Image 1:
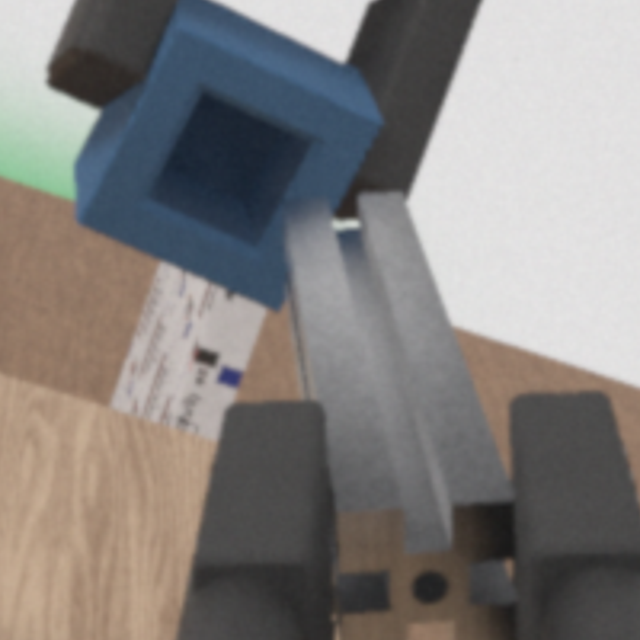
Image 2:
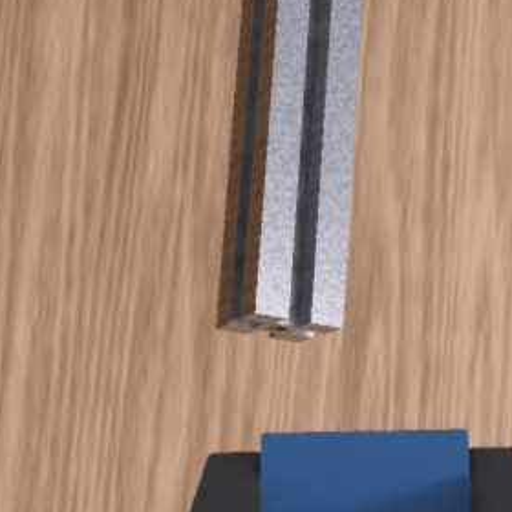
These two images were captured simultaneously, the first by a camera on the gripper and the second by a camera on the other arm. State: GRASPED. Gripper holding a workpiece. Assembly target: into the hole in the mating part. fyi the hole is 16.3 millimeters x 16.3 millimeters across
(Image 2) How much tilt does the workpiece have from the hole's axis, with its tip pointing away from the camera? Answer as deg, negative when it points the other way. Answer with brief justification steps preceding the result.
Tip at (278, 328)
50 mm back along its center line: (298, 35)
If it were straight, that would be at (277, 38)
The difference has a component of 3.9 px towards the camera
At about 2.86 px/mm, that's 3.9 / 2.86 = 1.4 mm
Its rear end leans asin(1.4 / 50) = 2° that way, so its tip points away from the camera
Answer: 2
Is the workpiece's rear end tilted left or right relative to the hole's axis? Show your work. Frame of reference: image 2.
Tip at (278, 328)
50 mm back along its center line: (298, 35)
If it were straight, that would be at (277, 38)
The difference has a component of 21.5 px right
At about 6.02 px/mm, that's 21.5 / 6.02 = 3.6 mm
Its rear end leans asin(3.6 / 50) = 4° that way, so its tip points left
Answer: Right
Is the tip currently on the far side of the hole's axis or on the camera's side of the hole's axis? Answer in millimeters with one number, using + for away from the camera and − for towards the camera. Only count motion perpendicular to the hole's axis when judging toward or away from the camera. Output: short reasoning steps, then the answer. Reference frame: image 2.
Image 2: tip at (278, 328), hole at (364, 445)
Image 1: tip at (344, 253), hole at (230, 173)
Let g be the gap along the axis, d the offset away from image 2's camera, and s the offset to the right in image 2
s ≈ -13.4 mm
In image 2 it looks 18.8 mm out along the axis: 0.99 g - 0.15 d - 0.01 s = 18.8
In image 1 it looks 13.0 mm out along the axis: 0.33 g + 0.74 d - 0.59 s = 13.0
Solving: g = 18.6 mm, d = -1.4 mm
Answer: -1.4
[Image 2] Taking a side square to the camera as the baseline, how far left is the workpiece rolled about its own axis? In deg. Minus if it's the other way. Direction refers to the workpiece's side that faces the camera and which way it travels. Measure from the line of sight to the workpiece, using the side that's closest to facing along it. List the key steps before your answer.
Across its tip, its midline runs from (234, 321) to (320, 335)
Square to the camera, that would run from (230, 325) to (325, 332)
So it's rolled about 25° right
Answer: -25
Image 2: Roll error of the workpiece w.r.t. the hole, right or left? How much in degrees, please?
30° right
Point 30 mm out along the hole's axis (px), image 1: (250, 255)
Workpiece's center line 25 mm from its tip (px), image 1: (361, 320)
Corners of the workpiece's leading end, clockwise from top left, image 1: (281, 199), (402, 191), (406, 306), (287, 313)
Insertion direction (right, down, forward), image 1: [-0.15, -0.37, 0.92]
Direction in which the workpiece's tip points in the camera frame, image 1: [-0.09, -0.32, 0.94]
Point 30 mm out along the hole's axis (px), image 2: (361, 262)
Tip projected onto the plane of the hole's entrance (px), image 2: (278, 445)
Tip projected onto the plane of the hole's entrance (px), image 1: (326, 203)
